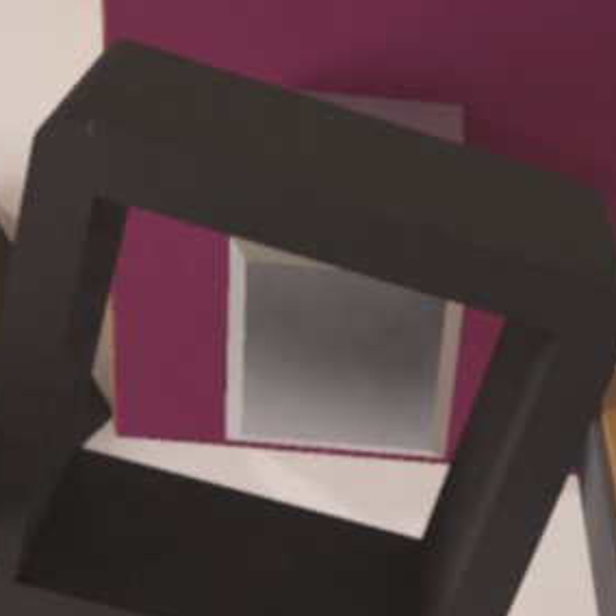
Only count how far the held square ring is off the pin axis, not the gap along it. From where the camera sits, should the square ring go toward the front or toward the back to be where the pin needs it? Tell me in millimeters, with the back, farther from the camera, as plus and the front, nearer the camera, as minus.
+7.2 mm
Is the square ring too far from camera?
No
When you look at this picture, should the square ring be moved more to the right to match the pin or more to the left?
right
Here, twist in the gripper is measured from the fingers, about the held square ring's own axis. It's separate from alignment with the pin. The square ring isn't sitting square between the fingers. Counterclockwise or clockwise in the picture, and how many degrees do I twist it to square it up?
Counterclockwise, 17.5°
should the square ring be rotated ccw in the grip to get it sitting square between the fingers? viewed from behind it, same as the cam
yes
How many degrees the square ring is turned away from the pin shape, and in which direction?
12.4° clockwise
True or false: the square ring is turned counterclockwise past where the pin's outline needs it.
False
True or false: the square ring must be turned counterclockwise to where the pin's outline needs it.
True
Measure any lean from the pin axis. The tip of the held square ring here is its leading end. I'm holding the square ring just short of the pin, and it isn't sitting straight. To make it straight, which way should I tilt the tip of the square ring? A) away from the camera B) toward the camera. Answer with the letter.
B
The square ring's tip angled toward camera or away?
away
